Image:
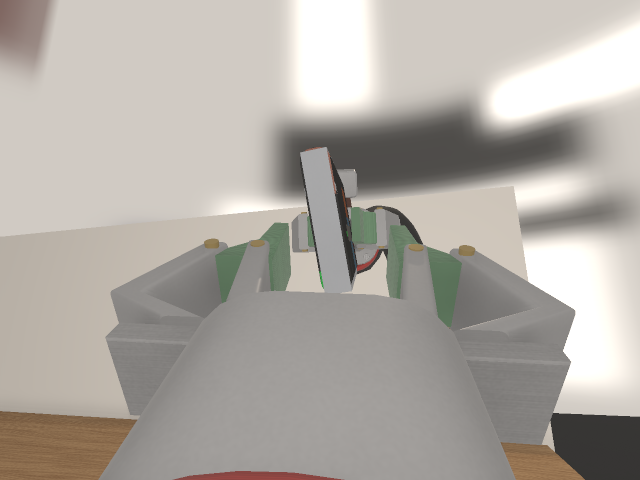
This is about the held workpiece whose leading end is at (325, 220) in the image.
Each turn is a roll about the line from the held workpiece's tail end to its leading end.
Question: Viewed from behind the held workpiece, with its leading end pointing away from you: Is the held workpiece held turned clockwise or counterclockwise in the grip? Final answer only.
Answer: Clockwise
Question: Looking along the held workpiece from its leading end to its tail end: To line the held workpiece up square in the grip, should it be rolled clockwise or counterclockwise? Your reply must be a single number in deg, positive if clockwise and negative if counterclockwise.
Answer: 7
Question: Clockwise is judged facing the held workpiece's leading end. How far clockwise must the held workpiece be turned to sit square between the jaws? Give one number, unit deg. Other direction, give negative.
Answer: 7
